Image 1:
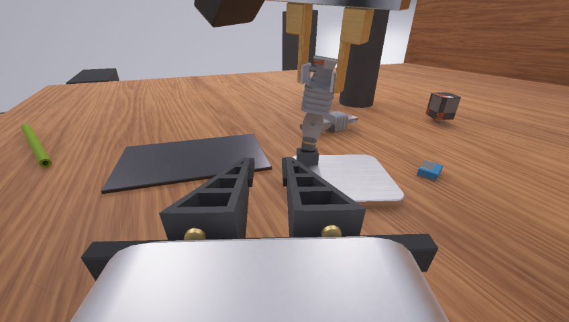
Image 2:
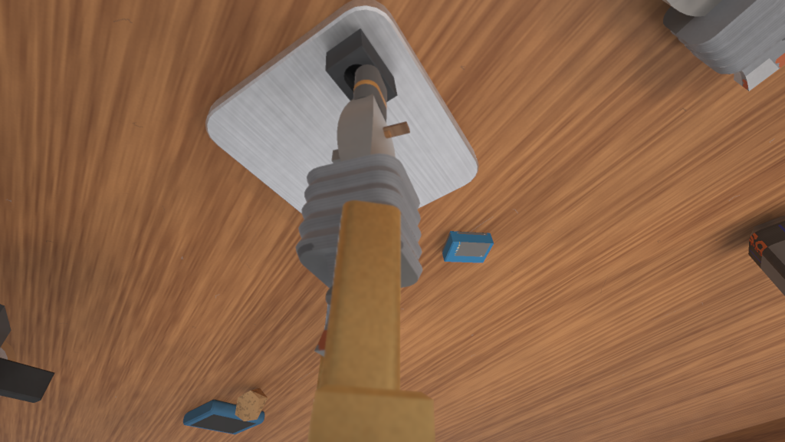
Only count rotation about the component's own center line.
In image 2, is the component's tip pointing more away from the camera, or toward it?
Away
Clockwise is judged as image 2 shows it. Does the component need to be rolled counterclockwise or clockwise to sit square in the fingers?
Clockwise
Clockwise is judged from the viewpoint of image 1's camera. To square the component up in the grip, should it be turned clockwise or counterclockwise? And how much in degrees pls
Clockwise, 30°
